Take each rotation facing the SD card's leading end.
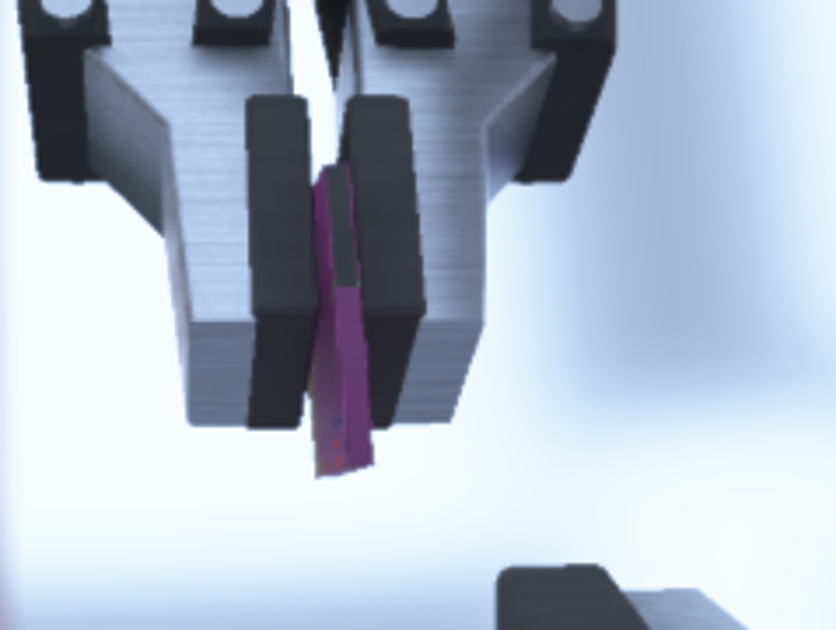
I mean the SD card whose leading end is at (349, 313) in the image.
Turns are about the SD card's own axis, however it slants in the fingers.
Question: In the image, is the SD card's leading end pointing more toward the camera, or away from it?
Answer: toward

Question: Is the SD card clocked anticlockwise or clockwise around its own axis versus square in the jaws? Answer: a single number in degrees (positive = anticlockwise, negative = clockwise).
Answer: 4
